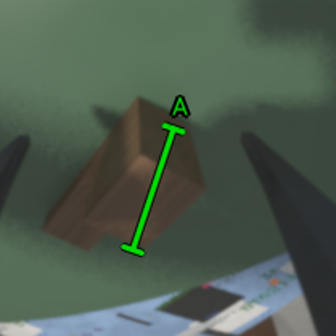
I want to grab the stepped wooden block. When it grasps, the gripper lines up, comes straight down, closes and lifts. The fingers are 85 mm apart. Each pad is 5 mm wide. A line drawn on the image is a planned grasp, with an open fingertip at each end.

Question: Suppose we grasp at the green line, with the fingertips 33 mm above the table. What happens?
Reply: It's held firmly, and lifts cleanly.
